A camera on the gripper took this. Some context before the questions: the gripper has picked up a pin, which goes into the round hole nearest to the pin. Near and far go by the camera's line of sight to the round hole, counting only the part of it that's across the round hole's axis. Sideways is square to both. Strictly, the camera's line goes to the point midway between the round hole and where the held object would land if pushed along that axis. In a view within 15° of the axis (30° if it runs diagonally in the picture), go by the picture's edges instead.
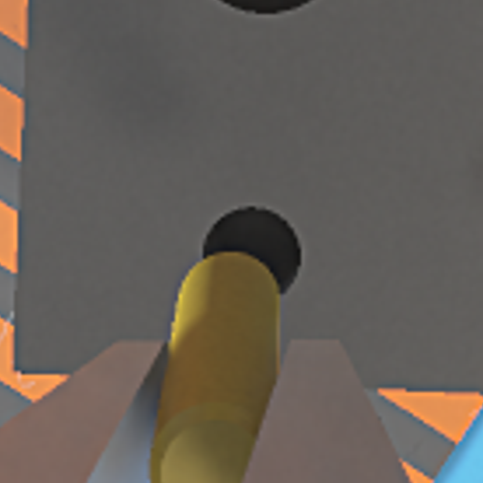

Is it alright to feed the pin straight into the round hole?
No. Tilt the pin's rear end 6° to the left and 3° further from the camera, pivoting on its tip. Move the pin 2 mm further from the camera. Then guide it straight in.

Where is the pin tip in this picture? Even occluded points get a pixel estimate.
[229, 299]

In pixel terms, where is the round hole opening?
[251, 256]

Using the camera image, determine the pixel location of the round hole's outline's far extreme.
[232, 301]

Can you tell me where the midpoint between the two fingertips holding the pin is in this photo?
[232, 386]

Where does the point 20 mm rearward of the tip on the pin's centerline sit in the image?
[221, 384]

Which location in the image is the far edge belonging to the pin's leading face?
[213, 336]

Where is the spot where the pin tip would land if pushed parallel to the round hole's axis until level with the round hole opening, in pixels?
[256, 236]

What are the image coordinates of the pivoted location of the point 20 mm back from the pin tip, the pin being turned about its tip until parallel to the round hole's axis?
[191, 387]
